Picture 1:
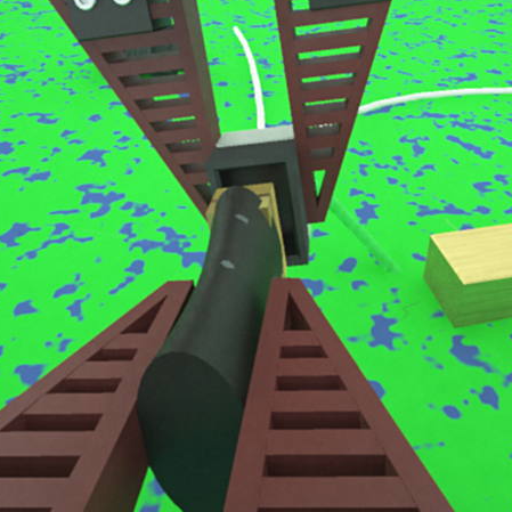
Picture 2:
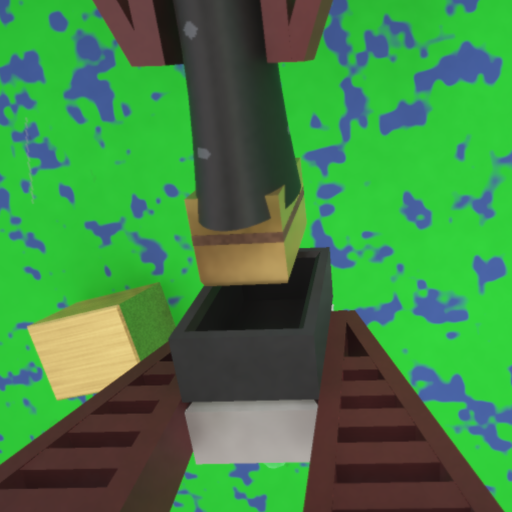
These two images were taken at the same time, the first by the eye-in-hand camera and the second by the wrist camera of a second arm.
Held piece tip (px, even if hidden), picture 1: x=253, y=227
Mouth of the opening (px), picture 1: x=258, y=216
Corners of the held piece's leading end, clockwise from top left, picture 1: x=219, y=189, x=272, y=183, x=285, y=262, x=235, y=268
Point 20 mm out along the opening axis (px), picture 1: x=246, y=263
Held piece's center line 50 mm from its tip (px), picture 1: x=207, y=411
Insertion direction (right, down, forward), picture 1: [0.03, -0.36, 0.93]
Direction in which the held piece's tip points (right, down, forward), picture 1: [0.02, -0.36, 0.93]
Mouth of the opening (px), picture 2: x=262, y=285
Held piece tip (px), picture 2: x=261, y=254
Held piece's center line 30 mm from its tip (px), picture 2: x=232, y=47
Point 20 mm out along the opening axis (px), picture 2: x=246, y=162
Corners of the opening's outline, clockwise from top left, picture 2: x=237, y=255, x=315, y=252, x=297, y=324, x=192, y=327
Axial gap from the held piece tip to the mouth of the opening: 5.5 mm
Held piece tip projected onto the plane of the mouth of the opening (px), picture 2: x=265, y=285
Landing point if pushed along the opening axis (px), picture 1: x=256, y=215
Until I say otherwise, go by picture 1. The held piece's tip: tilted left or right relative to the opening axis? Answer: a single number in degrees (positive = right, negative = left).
-1
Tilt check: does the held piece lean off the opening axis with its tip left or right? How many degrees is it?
Left, 1 degree
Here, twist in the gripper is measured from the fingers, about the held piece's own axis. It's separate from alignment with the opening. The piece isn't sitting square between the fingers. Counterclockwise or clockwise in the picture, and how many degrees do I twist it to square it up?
Clockwise, 4°
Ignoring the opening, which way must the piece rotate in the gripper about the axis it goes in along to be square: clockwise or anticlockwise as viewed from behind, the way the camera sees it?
clockwise
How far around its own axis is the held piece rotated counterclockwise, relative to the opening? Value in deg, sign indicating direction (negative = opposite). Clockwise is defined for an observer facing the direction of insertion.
0
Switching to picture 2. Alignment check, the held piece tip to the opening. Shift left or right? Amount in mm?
Left, 0.4 mm
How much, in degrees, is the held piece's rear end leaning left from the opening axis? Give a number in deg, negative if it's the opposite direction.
1
